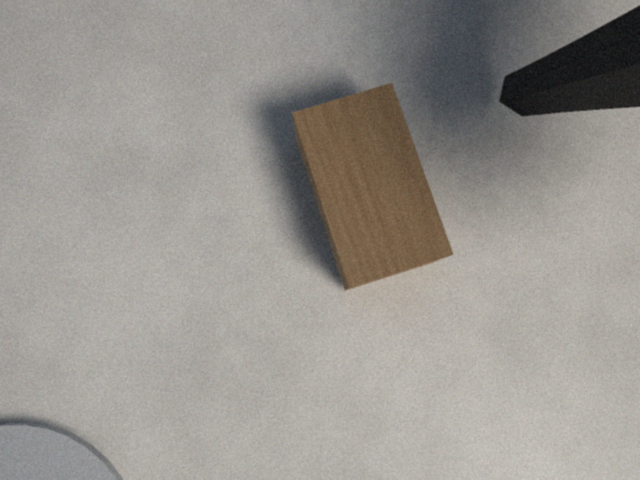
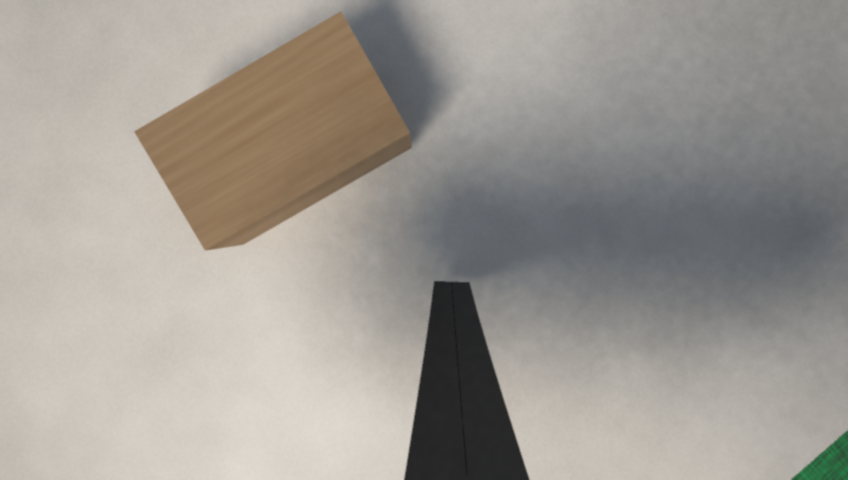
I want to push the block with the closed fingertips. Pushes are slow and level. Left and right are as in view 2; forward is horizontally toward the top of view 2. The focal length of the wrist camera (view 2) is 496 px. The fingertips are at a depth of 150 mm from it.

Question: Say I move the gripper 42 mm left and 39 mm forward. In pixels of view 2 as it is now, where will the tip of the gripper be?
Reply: (310, 164)

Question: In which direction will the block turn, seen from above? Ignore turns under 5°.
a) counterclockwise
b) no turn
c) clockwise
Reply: b

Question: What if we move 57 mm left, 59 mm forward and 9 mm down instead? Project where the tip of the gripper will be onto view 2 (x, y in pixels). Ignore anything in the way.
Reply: (266, 103)
